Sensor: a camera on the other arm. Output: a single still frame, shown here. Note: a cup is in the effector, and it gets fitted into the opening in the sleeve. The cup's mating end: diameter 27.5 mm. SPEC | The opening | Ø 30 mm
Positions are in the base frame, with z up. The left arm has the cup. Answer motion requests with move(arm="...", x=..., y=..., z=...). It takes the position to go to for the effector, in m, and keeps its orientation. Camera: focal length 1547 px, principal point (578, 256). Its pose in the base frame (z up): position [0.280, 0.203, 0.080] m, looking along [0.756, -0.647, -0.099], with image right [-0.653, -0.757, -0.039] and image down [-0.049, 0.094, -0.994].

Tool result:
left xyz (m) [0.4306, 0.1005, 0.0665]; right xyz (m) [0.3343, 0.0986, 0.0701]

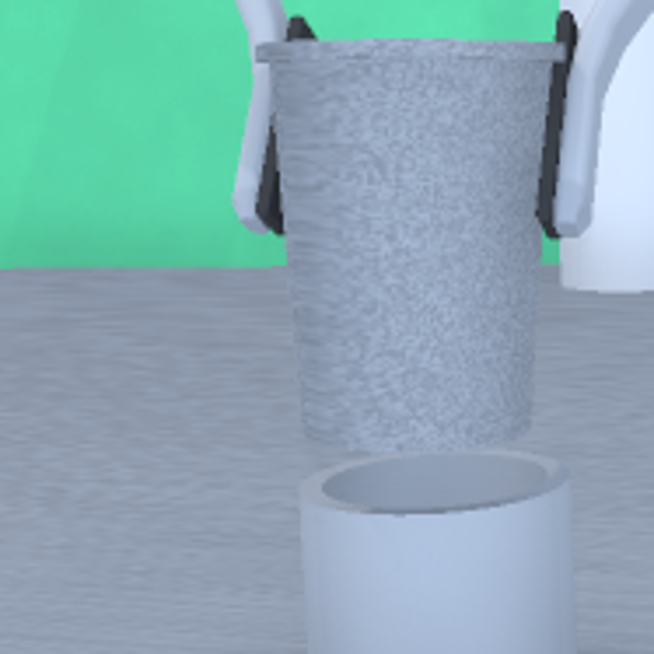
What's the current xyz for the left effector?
[0.4306, 0.1005, 0.0665]
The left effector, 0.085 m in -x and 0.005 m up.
move(arm="left", x=0.3456, y=0.1005, z=0.0715)
